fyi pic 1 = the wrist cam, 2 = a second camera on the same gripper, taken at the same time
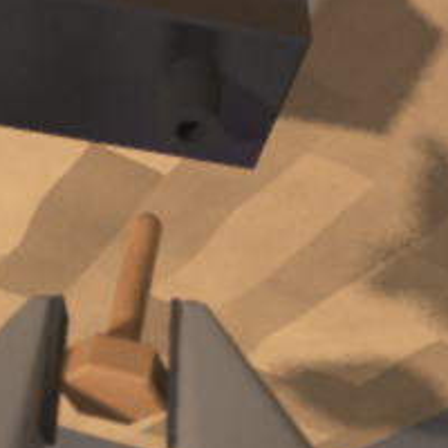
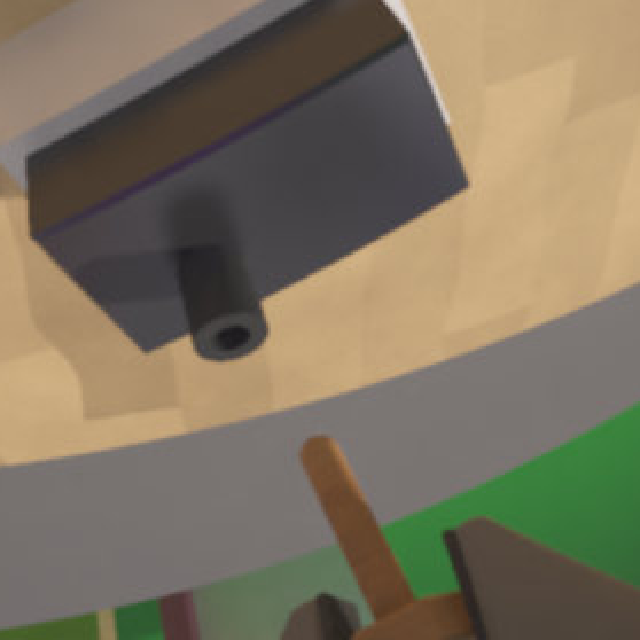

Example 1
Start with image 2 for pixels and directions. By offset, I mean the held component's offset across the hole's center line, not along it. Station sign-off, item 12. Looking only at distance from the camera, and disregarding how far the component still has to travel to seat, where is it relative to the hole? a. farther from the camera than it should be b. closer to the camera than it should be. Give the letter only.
b
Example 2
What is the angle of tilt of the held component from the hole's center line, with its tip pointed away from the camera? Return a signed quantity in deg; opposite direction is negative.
1
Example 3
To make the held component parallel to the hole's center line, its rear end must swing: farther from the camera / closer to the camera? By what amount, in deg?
Farther, 1°
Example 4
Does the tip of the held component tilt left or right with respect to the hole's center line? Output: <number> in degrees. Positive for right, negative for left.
-7
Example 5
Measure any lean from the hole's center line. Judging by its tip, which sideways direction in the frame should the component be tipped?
Right
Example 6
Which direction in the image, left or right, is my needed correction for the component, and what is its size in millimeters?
Left, 5.3 mm
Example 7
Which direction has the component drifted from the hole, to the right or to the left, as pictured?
It has drifted to the right.
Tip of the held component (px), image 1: (149, 217)
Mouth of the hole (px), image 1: (191, 132)
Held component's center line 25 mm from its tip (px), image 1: (114, 376)
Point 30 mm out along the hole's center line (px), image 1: (186, 299)
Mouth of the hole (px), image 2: (231, 338)
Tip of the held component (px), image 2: (312, 439)
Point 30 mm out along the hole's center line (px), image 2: (292, 562)
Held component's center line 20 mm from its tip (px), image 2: (389, 597)
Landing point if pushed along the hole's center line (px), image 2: (272, 318)
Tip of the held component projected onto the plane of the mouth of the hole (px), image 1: (155, 126)
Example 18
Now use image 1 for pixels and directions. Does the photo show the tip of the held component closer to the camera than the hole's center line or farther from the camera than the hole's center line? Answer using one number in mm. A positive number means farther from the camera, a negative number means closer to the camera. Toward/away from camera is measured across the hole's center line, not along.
-0.9
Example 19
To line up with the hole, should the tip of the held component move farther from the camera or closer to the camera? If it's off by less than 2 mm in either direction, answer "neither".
neither
